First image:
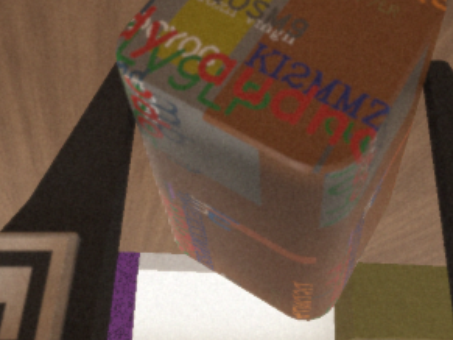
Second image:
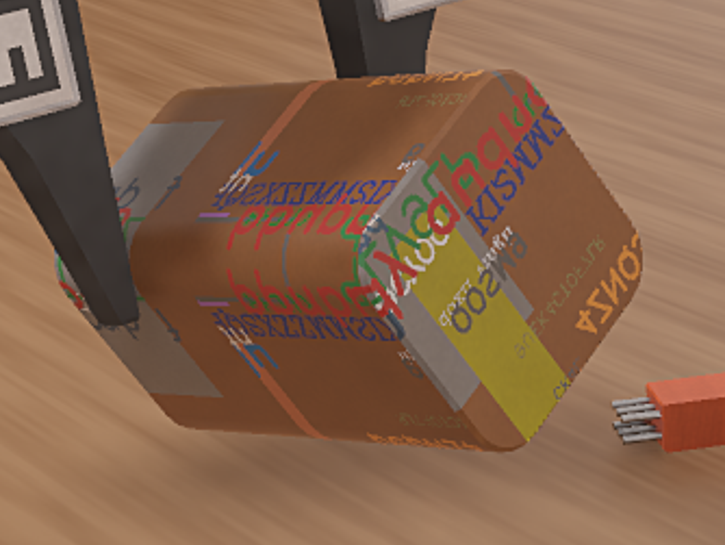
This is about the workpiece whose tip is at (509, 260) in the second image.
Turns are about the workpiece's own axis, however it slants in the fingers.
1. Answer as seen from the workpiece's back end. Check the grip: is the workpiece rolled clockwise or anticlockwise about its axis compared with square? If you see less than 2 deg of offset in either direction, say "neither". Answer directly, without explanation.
Clockwise
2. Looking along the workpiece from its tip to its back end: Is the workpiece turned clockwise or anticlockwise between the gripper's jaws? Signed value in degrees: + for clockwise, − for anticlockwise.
-31
